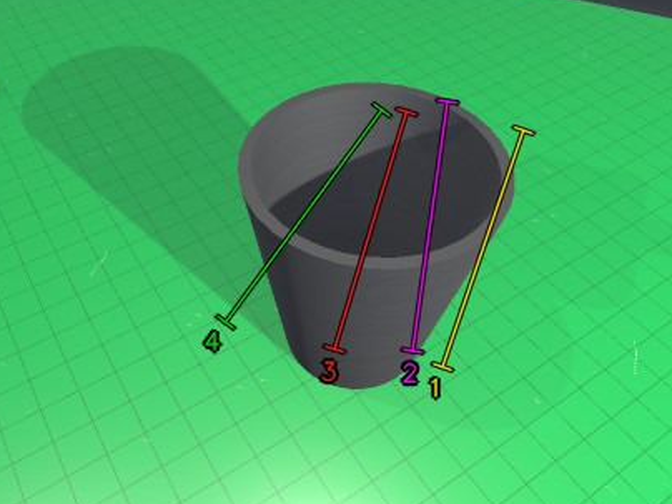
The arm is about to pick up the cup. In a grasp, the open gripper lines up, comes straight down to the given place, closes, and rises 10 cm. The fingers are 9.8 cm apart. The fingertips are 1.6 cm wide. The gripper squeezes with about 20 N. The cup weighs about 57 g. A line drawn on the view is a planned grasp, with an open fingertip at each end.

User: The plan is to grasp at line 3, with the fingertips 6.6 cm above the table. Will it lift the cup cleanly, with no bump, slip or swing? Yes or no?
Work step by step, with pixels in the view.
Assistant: Open fingertips: [334, 349] and [406, 111]
Way in: clear.
The fingers overlap it by 1.7 cm from their tips.
Width at the pads: 7.2 cm
Once gripped, the pads press on it head-on.
Weight: about 57 g
Center of mass: [361, 263], 0.3 cm horizontally from the middle of where it's gripped
The pads can hold that.
Answer: Yes
